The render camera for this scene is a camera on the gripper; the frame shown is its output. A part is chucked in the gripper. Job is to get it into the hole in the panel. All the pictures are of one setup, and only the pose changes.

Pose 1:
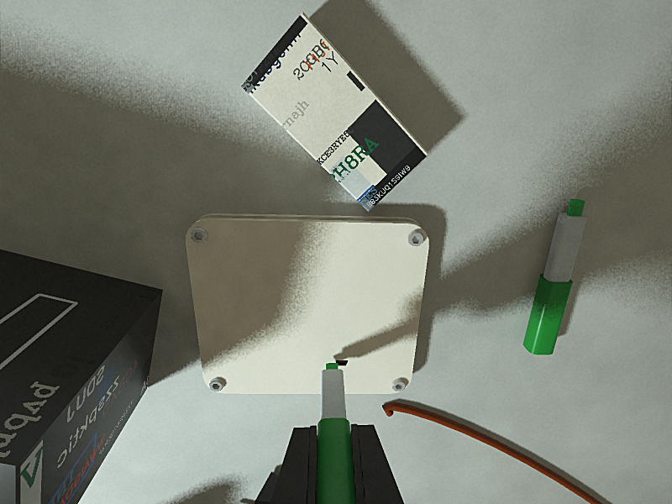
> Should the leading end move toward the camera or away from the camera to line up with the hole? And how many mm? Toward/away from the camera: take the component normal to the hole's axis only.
away, 1.4 mm
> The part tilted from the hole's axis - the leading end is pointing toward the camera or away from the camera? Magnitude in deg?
0.0 deg
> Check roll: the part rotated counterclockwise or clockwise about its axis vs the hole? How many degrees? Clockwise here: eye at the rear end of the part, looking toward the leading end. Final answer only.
counterclockwise, 2.8 deg
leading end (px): (331, 365)
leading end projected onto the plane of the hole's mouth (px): (331, 360)
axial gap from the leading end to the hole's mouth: 2.9 mm

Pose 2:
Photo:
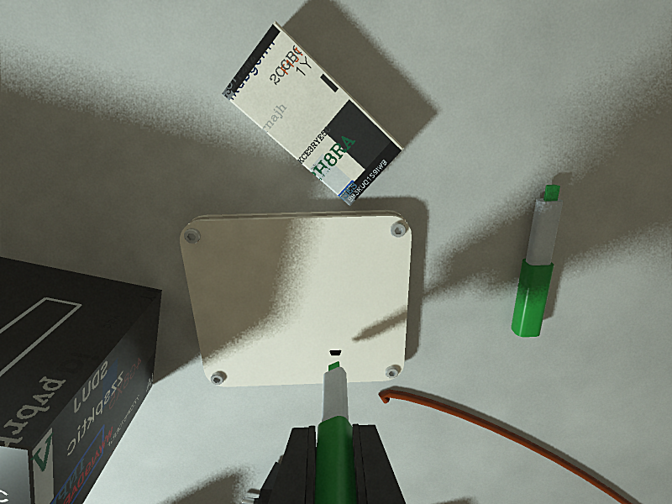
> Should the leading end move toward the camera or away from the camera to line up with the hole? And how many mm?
away, 1.6 mm
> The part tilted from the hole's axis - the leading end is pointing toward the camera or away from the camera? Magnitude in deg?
0.0 deg
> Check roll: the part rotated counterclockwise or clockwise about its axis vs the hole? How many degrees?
counterclockwise, 27.1 deg
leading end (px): (334, 365)
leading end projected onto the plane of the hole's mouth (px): (334, 349)
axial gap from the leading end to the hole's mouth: 10.2 mm

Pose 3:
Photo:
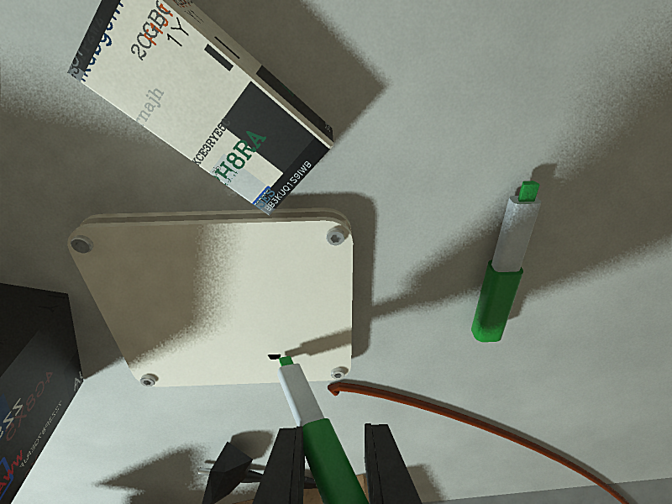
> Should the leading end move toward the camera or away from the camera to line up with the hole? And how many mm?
away, 0.9 mm
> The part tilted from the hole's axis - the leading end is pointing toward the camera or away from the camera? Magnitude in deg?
away, 4.5 deg
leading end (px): (284, 359)
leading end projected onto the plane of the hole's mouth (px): (284, 356)
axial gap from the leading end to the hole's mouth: 1.4 mm
